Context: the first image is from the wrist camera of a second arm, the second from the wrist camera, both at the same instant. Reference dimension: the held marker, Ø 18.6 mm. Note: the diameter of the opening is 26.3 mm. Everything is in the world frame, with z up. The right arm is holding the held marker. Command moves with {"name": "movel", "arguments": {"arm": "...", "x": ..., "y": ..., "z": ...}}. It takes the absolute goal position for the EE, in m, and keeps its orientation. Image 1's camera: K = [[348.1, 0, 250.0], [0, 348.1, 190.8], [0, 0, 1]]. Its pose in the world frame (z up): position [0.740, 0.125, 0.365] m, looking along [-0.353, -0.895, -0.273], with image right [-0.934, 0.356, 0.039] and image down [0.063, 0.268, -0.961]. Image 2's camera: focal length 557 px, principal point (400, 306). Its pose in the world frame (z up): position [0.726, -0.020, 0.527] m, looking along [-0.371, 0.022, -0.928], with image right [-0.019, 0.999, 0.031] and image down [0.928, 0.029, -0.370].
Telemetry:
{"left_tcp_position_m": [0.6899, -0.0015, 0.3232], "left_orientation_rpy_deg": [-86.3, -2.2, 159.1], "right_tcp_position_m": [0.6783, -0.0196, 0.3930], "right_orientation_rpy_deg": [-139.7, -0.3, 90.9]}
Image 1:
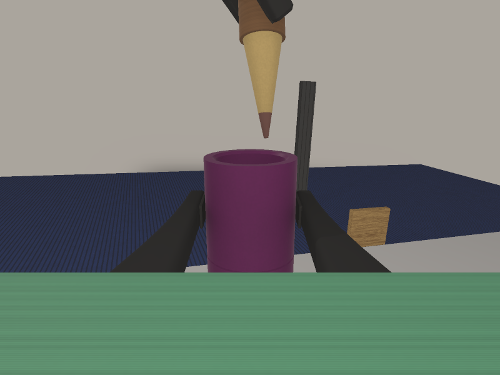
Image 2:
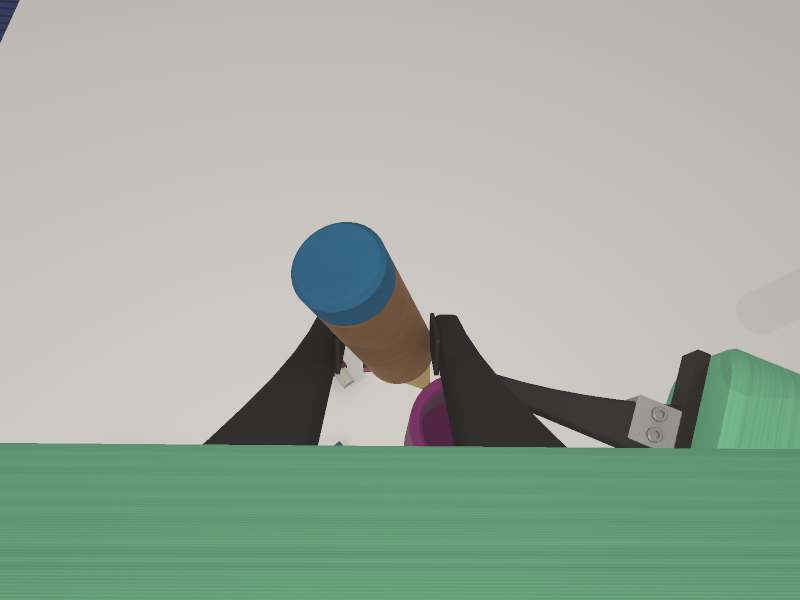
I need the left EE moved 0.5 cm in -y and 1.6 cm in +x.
{"name": "movel", "arguments": {"arm": "left", "x": 0.7059, "y": -0.0065, "z": 0.3232}}
